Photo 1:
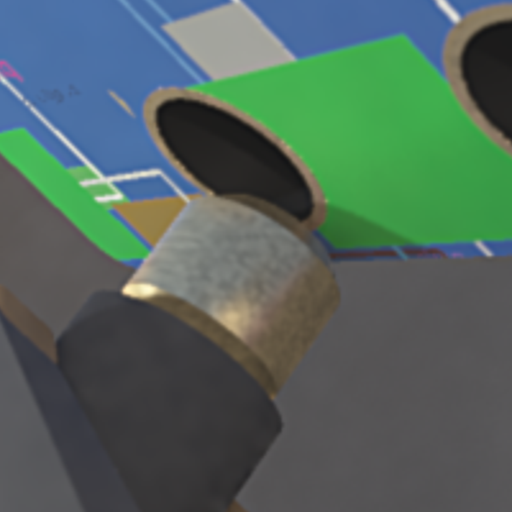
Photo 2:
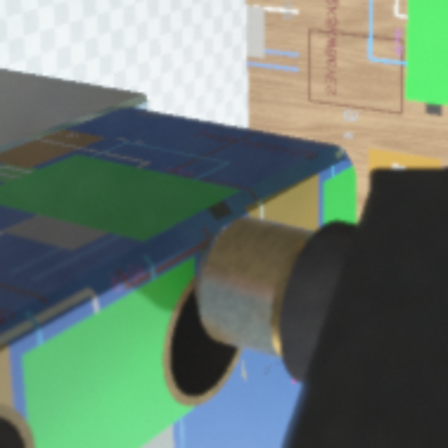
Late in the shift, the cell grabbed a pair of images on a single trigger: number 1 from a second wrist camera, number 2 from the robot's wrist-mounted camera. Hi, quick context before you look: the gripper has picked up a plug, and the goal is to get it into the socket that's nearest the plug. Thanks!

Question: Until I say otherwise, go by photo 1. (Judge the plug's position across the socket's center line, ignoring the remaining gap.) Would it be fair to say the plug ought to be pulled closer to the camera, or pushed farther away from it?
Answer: pulled
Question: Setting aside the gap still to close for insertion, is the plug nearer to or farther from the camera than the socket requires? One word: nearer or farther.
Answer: farther
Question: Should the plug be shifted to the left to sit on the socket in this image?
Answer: Yes
